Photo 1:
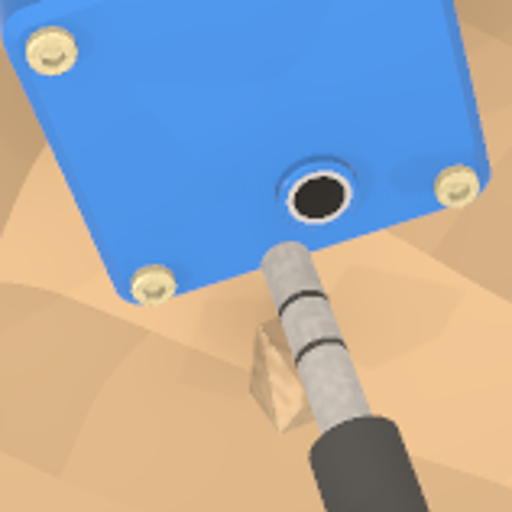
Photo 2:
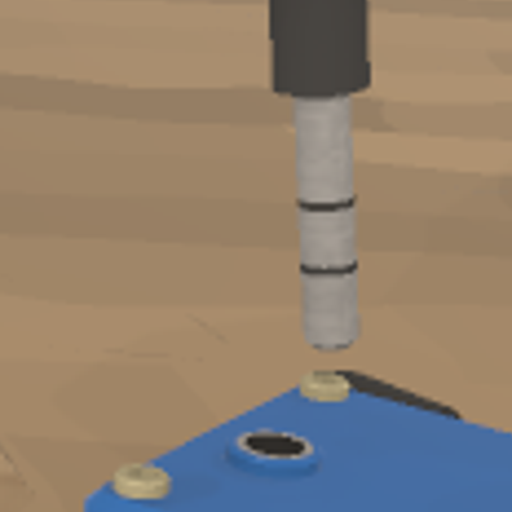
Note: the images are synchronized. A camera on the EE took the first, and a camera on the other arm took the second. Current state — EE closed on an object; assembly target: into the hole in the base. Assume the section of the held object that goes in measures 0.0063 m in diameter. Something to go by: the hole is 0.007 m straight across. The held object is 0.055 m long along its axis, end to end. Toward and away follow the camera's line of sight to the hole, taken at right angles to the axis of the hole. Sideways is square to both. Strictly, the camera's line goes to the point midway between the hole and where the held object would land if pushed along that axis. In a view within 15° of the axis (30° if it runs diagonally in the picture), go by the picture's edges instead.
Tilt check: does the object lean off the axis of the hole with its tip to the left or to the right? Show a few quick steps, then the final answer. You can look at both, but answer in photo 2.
Tip at (331, 345)
30 mm back along its center line: (321, 87)
If it were straight, that would be at (361, 88)
The difference has a component of 39.7 px to the left
At about 9.02 px/mm, that's 39.7 / 9.02 = 4.4 mm
Its tail end leans asin(4.4 / 30) = 8° that way, so its tip points to the right
Answer: right
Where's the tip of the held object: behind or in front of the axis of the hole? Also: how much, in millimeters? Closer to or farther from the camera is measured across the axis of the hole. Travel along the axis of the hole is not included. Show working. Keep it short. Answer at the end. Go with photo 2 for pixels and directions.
Photo 2: tip at (331, 345), hole at (274, 445)
Photo 1: tip at (283, 254), hole at (319, 197)
Let g be the gap along the axis, d the offset away from photo 2's camera, and s the offset to the right in photo 2
s ≈ 5.2 mm
In photo 2 it looks 12.0 mm out along the axis: 0.94 g + 0.34 d = 12.0
In photo 1 it looks -6.7 mm across the axis (right is positive): -0.91 d - 0.41 s = -6.7
Solving: g = 11.0 mm, d = 5.0 mm
Answer: 5.0 mm behind
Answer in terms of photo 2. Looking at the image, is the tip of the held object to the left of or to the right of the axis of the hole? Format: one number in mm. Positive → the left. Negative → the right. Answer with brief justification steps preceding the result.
Tip at (331, 345), hole at (274, 445)
Gap along the axis ≈ 11.0 mm
Pushed straight in, it lands at (321, 435)
Its miss has a component of 45.4 px to the right
Scale that way ≈ 8.77 px/mm
Offset = 45.4 / 8.77 = 5.2 mm
Answer: -5.2
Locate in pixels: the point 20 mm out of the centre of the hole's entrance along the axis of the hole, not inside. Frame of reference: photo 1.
(354, 300)
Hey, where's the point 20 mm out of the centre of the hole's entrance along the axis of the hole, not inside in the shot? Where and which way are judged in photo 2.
(293, 276)
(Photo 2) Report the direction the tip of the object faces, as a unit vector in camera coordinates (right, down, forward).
[0.05, 0.97, 0.25]
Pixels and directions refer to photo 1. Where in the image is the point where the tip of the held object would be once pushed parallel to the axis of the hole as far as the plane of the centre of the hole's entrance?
(266, 199)
